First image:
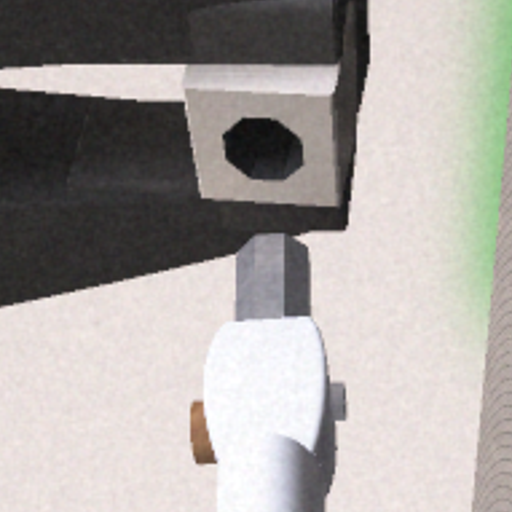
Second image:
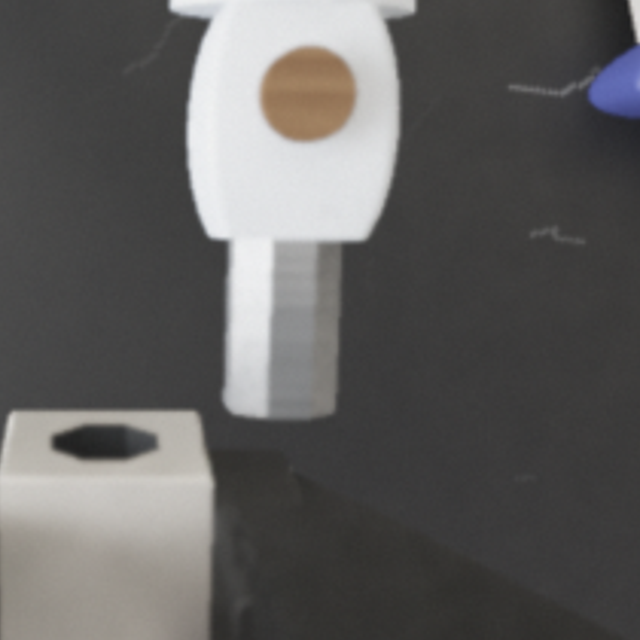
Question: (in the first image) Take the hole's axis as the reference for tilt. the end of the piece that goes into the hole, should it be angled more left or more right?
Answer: right

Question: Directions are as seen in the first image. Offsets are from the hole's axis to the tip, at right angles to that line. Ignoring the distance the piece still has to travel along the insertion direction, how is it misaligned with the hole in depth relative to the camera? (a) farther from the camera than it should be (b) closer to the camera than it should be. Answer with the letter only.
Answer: a

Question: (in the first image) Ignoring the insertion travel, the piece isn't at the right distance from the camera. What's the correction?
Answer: Bring it closer to the camera.

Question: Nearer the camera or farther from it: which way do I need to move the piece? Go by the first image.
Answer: Nearer the camera.

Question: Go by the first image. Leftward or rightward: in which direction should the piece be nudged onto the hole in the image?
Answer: Leftward

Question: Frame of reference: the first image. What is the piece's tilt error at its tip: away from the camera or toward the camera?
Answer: The tip is off by 2° away from the camera.

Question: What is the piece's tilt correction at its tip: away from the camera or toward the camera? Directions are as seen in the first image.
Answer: The tip needs 2° toward the camera.

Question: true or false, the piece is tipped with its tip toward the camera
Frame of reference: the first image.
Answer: false
